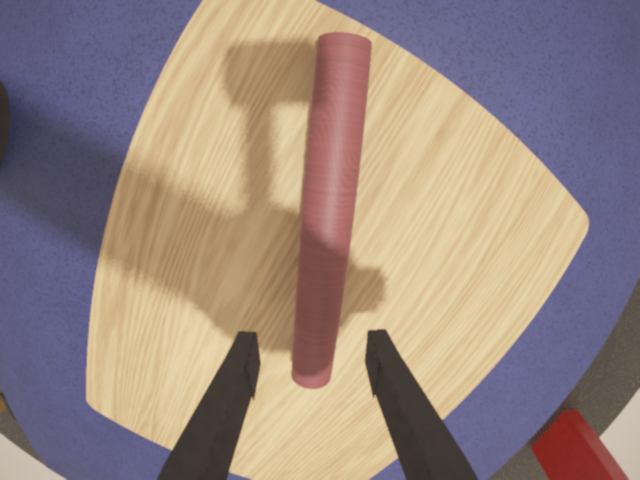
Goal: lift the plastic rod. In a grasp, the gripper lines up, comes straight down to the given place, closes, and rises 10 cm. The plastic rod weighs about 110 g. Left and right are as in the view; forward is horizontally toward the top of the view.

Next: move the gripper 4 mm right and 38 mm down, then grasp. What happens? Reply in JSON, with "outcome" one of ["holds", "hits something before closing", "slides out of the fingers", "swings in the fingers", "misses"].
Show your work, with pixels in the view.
Open fingertips: (273, 310) and (362, 309)
Their height above the table: 10 mm
Way in: clear.
The fingers overlap it by 18 mm from their tips.
Width at the pads: 29 mm
Once gripped, the pads press on it head-on.
Weight: about 110 g
Center of mass: (326, 232), 52 mm horizontally from the middle of where it's gripped
The pads can hold that.
Answer: {"outcome": "holds"}
